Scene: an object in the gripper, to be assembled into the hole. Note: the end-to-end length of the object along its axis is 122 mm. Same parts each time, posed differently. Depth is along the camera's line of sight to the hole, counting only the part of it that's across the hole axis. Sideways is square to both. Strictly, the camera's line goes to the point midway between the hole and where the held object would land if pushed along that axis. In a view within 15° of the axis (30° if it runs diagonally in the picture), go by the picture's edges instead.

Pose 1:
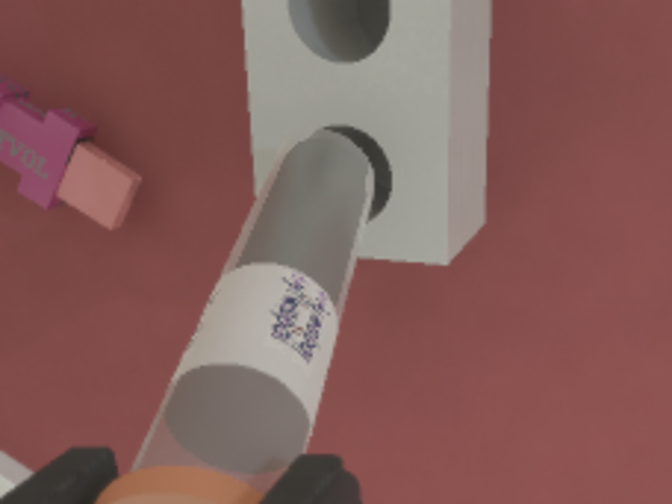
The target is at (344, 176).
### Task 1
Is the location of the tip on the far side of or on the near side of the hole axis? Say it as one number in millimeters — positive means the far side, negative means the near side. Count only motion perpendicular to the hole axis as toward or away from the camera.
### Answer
1
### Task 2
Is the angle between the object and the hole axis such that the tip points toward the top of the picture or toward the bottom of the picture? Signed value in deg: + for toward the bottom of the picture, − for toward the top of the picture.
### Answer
-18

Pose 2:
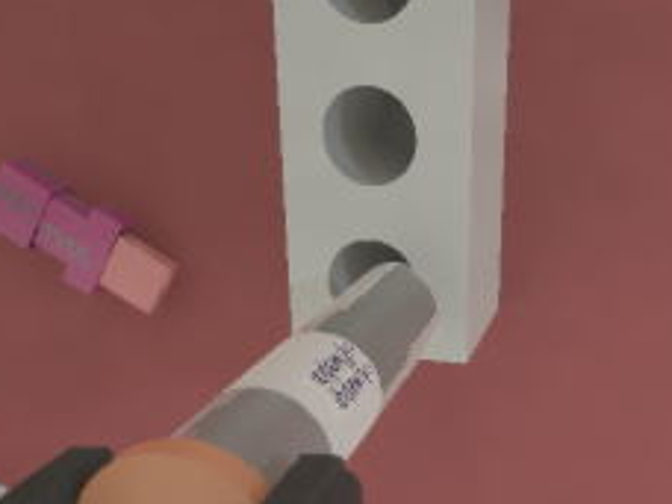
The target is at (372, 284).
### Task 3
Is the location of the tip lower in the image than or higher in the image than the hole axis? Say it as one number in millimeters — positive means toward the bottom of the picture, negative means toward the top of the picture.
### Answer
2
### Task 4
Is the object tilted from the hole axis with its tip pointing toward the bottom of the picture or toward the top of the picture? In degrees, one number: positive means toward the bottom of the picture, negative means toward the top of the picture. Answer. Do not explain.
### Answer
0
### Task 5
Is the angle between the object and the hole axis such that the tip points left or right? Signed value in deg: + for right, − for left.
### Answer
0

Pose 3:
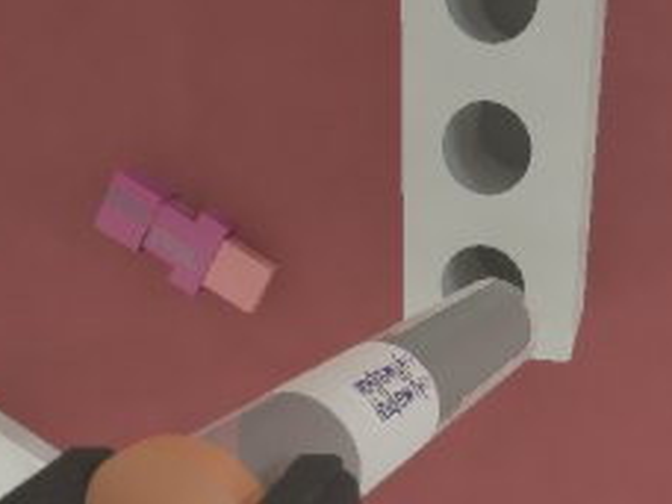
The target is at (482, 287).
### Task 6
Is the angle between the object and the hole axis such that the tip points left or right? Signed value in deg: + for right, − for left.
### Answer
11

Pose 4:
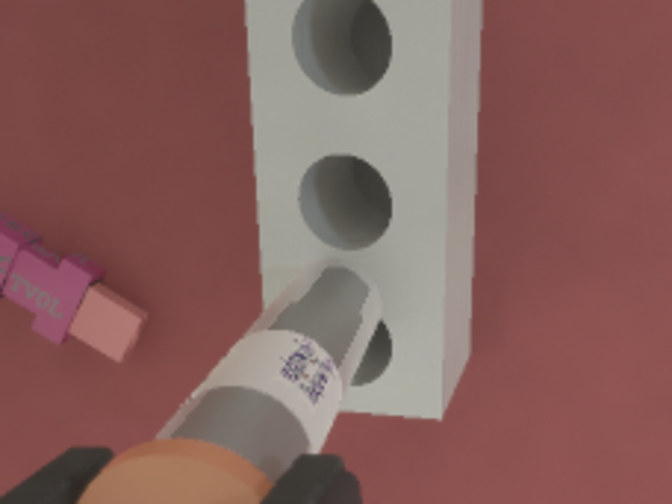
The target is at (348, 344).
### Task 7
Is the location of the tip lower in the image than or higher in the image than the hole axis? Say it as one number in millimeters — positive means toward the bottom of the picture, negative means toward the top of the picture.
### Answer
-14
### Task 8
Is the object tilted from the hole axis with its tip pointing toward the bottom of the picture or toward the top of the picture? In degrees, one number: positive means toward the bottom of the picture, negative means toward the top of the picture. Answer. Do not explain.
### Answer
0
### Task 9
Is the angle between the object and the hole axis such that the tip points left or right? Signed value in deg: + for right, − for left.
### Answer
-5

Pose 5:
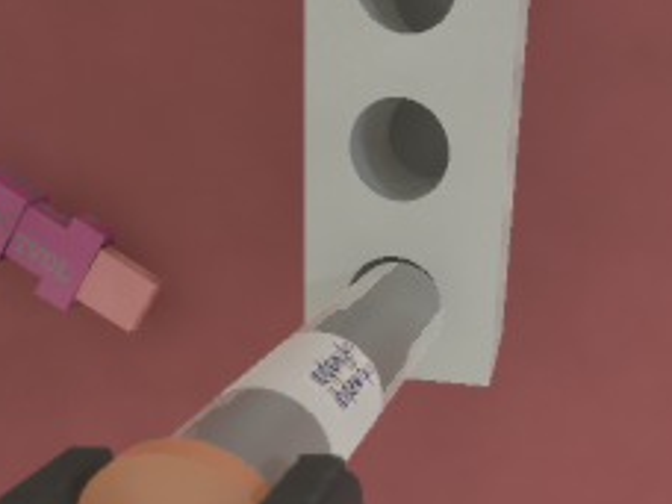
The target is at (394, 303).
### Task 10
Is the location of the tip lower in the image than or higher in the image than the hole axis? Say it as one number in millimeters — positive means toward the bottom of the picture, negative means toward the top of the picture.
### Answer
1
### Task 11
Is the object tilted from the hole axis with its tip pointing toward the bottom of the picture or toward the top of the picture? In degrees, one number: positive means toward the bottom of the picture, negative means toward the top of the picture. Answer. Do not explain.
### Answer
-2
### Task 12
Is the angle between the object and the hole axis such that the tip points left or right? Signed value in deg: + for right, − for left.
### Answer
5

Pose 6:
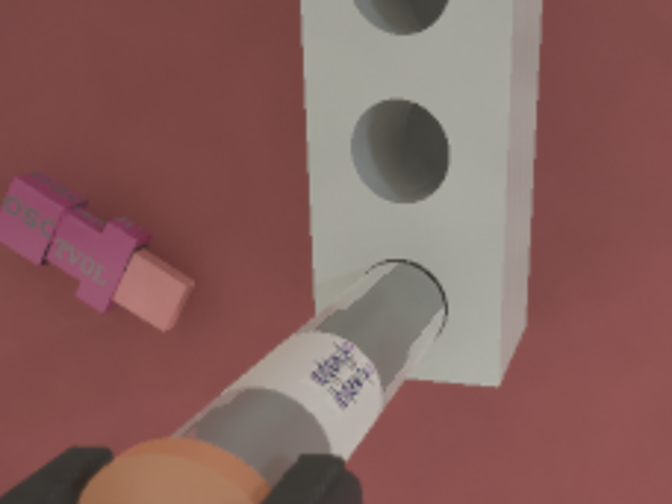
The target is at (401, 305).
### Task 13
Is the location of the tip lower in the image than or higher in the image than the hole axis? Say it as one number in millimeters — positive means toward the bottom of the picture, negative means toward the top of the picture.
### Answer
0
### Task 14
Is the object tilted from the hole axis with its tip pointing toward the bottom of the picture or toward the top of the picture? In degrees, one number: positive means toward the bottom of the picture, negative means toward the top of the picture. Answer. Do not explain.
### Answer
0
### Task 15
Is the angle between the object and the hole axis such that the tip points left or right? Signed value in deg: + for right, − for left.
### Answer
0
